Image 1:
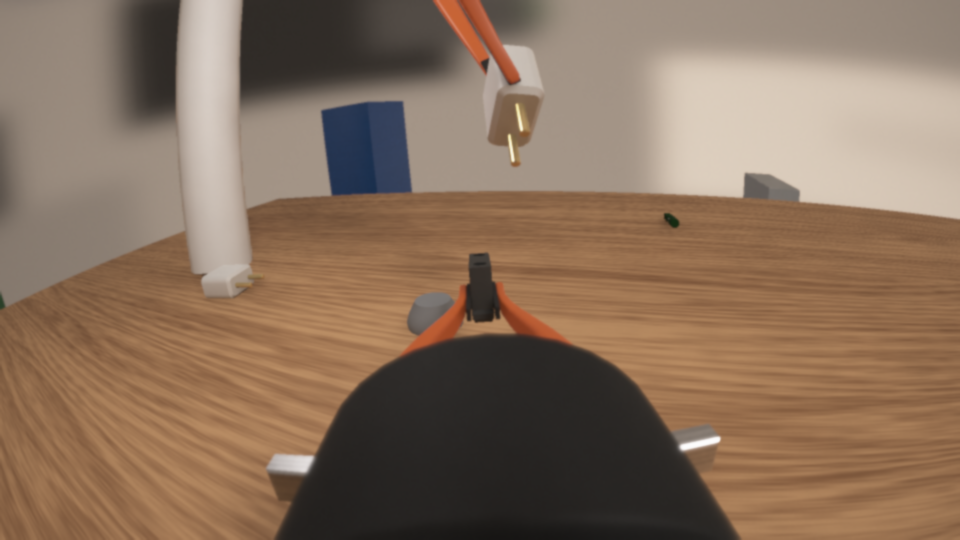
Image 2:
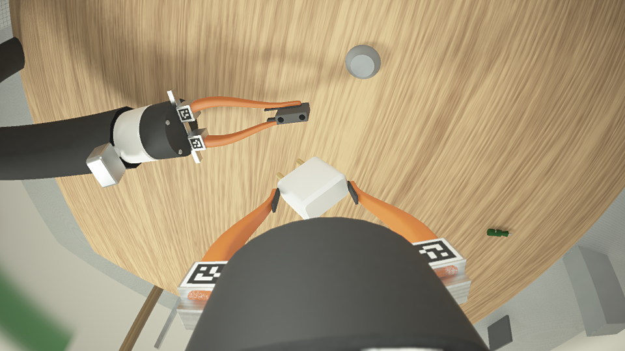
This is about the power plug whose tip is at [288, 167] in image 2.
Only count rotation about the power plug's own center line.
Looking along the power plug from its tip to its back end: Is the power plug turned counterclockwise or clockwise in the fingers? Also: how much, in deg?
clockwise, 14°
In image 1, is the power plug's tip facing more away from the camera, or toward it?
toward
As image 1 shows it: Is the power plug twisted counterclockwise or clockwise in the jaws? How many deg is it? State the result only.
clockwise, 14°
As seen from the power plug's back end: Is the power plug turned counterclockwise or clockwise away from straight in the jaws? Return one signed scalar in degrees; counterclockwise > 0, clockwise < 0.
14
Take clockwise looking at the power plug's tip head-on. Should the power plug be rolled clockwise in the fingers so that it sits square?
no
